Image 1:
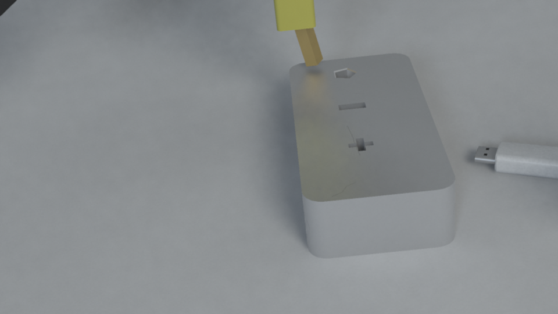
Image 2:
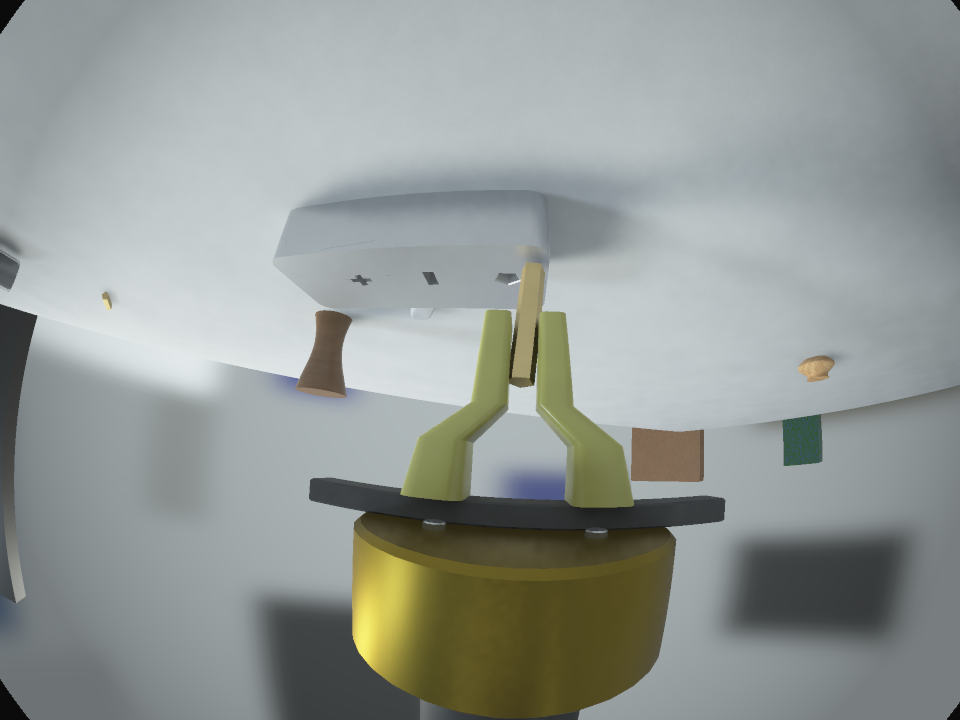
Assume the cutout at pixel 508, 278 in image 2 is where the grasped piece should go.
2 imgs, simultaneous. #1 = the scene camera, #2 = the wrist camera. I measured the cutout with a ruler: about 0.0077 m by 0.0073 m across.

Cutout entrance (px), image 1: (344, 73)
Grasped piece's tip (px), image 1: (313, 61)
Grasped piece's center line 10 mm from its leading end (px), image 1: (306, 38)
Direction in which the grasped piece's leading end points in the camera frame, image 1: [0.29, 0.77, 0.56]
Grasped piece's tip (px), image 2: (533, 269)
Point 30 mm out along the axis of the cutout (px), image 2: (503, 369)
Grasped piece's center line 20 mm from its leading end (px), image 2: (527, 326)
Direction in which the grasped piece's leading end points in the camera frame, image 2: [0.15, -0.88, 0.44]
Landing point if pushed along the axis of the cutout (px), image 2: (533, 262)
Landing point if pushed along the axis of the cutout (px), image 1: (314, 66)

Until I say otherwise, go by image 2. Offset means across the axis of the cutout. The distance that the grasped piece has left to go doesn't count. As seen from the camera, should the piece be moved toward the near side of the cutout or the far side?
far

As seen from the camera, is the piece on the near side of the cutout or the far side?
near

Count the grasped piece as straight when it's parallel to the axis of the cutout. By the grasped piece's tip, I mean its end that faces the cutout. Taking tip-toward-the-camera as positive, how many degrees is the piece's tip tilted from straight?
-11 degrees

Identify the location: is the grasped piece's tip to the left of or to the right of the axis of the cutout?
Right

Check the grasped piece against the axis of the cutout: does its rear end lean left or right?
Left

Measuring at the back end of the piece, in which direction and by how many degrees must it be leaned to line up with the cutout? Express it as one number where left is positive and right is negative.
-5°

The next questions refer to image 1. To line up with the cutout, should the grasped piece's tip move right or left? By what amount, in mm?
Right, 10.8 mm

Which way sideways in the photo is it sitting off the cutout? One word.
left
